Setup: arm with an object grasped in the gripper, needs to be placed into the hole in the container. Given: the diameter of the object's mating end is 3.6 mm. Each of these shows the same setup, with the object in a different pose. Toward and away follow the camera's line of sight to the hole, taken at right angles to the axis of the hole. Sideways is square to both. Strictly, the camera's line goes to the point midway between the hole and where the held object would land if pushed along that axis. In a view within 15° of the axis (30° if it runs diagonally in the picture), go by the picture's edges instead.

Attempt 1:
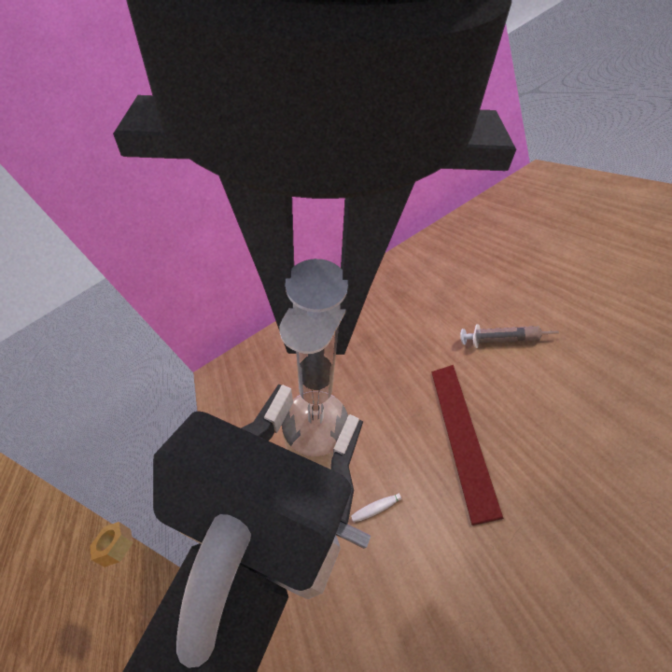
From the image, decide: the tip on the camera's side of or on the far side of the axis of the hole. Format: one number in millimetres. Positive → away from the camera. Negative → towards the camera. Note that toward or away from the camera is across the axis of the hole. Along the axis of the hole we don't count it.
0.0
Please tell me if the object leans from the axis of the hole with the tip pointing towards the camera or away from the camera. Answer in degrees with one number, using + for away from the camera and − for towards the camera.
0
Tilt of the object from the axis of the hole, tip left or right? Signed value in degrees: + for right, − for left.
0
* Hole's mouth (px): (315, 407)
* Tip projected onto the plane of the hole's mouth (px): (315, 407)
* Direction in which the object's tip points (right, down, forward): [-0.04, 0.49, 0.87]

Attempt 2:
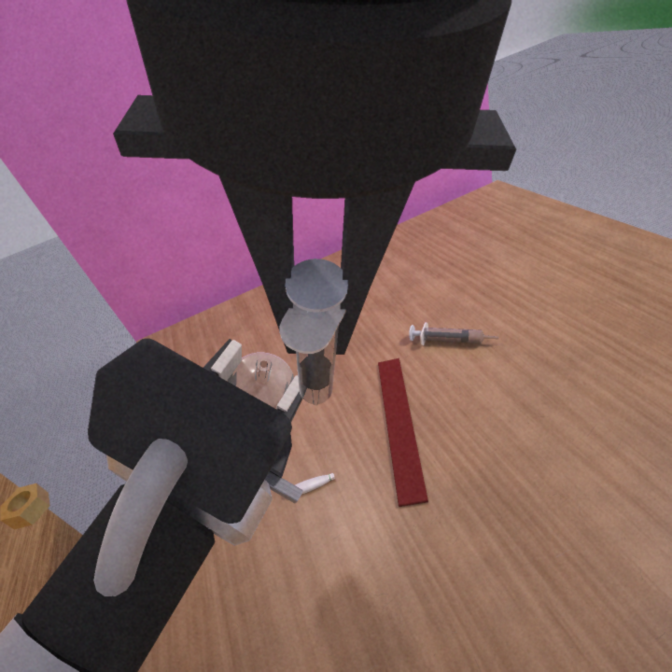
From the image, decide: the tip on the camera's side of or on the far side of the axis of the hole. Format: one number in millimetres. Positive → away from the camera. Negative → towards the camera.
-14.9
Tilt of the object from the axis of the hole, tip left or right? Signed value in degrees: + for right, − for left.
9
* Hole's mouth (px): (263, 364)
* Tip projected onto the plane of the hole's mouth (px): (314, 405)
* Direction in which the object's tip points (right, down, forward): [-0.04, 0.49, 0.87]

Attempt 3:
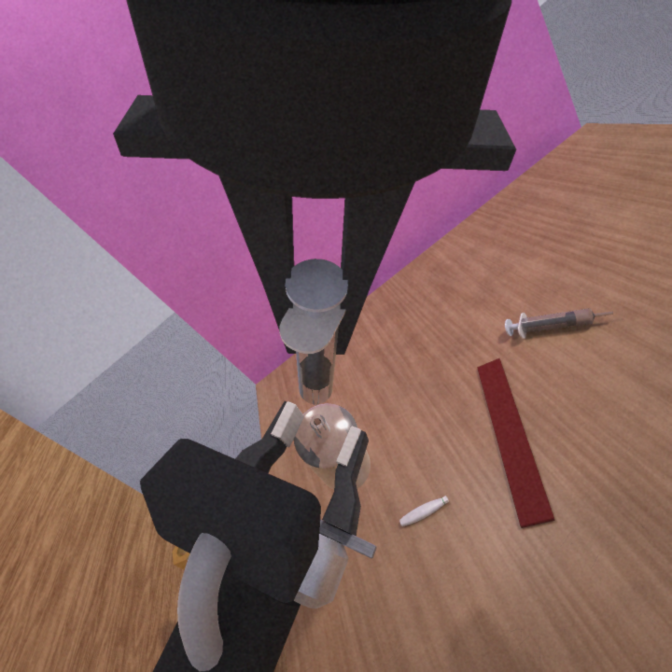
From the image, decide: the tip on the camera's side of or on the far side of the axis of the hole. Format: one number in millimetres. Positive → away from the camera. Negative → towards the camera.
2.2
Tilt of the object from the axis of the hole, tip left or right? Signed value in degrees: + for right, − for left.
-10
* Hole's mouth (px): (317, 421)
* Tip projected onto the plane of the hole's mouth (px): (322, 414)
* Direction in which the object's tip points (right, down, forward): [-0.04, 0.49, 0.87]

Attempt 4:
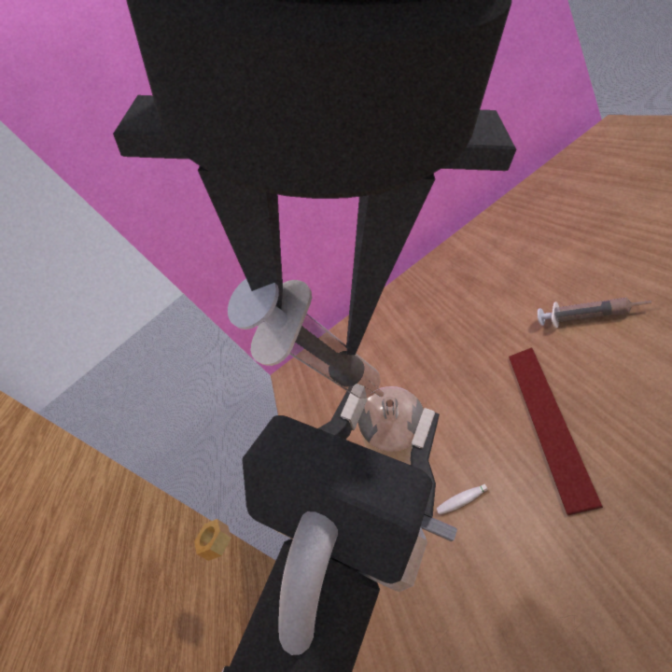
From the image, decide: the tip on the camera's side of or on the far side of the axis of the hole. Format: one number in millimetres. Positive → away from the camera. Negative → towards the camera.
0.0
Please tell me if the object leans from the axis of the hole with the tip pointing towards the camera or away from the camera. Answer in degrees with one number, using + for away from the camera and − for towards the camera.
1
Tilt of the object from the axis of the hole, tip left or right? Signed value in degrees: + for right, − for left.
21
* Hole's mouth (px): (389, 403)
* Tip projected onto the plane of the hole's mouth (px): (382, 404)
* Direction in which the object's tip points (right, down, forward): [0.48, 0.40, 0.78]

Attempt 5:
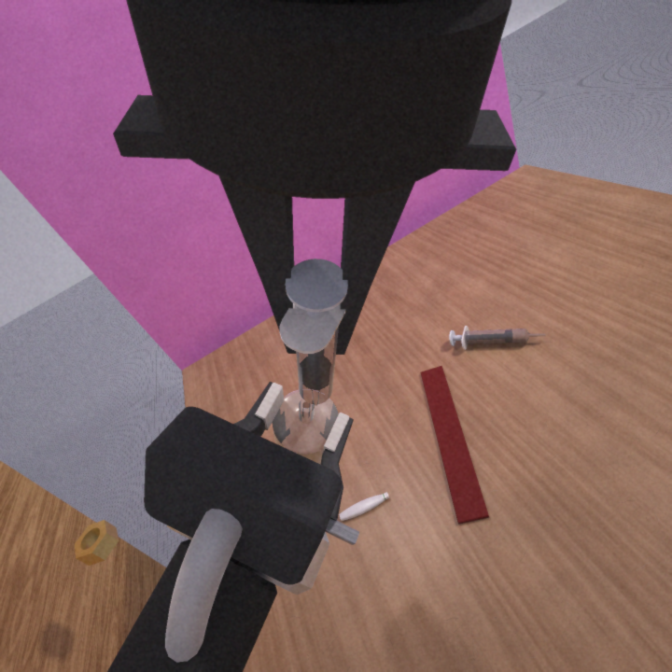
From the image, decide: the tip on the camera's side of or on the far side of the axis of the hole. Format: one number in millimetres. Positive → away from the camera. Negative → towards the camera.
-1.6
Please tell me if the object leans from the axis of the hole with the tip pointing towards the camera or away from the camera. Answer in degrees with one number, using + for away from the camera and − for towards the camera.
0
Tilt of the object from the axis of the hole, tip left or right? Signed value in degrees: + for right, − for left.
2
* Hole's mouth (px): (306, 405)
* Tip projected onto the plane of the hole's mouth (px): (315, 408)
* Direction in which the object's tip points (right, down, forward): [-0.04, 0.49, 0.87]

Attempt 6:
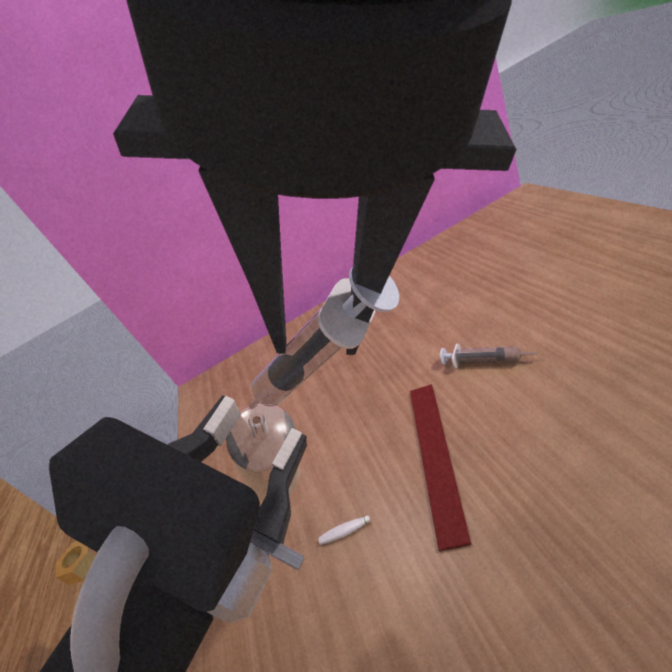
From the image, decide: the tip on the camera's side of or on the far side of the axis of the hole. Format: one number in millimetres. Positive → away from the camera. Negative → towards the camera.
2.4
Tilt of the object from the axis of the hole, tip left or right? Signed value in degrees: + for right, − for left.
-29
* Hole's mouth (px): (256, 419)
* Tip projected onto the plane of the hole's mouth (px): (254, 416)
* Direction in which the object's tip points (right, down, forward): [-0.53, 0.50, 0.68]

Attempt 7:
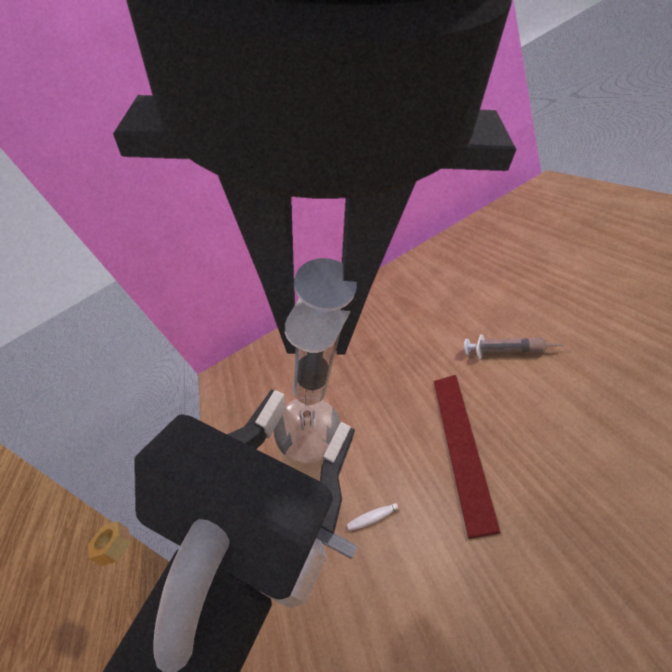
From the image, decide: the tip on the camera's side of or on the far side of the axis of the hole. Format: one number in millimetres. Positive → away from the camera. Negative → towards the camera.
2.6
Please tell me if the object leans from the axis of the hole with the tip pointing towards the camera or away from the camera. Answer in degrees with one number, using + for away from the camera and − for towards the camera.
0
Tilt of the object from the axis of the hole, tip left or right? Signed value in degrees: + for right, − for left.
-4
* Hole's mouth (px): (307, 414)
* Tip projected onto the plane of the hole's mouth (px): (307, 409)
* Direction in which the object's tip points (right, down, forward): [-0.11, 0.50, 0.86]

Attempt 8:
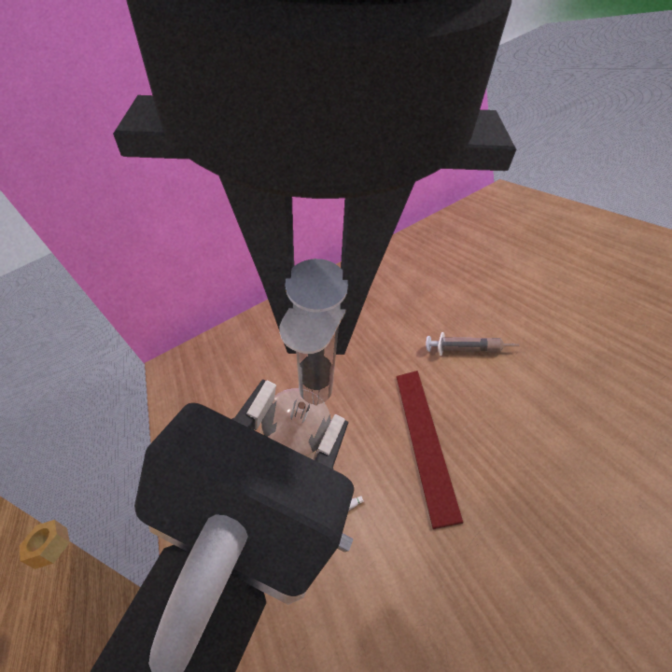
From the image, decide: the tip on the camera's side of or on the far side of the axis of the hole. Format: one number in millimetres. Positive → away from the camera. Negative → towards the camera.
3.5
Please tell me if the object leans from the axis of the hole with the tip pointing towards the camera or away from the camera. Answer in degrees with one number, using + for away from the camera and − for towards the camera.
2
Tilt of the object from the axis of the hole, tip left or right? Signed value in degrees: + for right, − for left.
7
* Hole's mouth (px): (301, 405)
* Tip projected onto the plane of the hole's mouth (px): (315, 403)
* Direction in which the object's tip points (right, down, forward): [-0.04, 0.49, 0.87]
